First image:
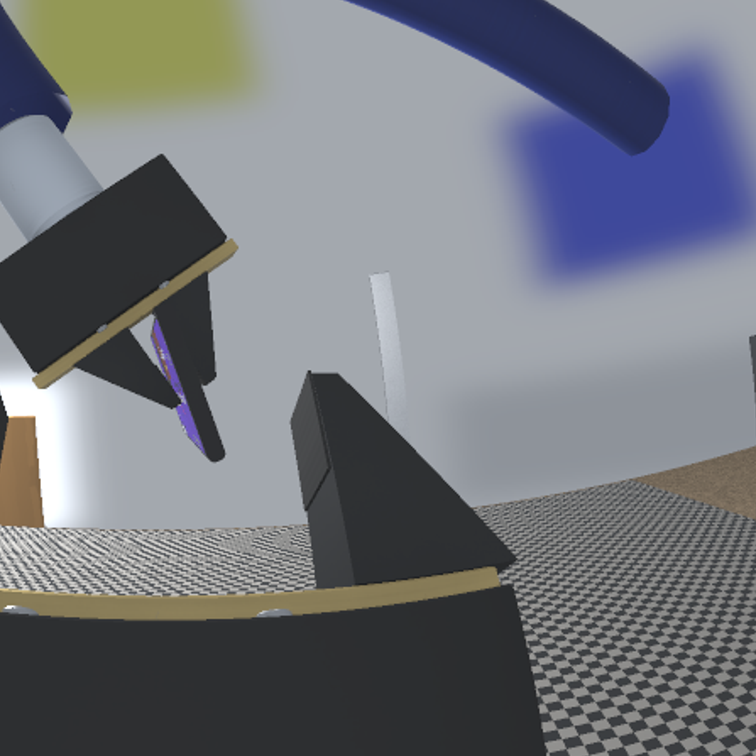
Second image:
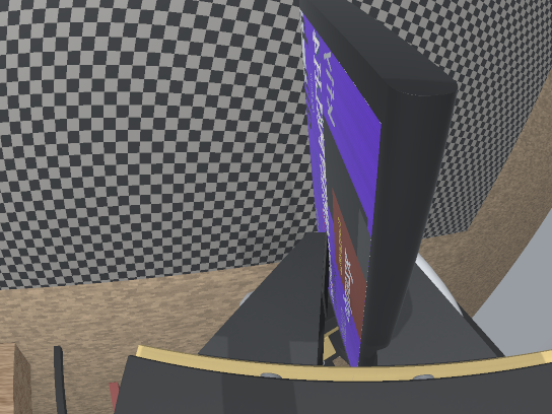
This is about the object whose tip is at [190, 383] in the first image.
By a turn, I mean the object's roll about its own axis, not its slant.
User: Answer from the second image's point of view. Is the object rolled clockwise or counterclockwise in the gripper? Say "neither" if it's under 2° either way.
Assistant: counterclockwise
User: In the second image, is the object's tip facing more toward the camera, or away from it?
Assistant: away
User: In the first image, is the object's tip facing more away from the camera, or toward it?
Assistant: toward
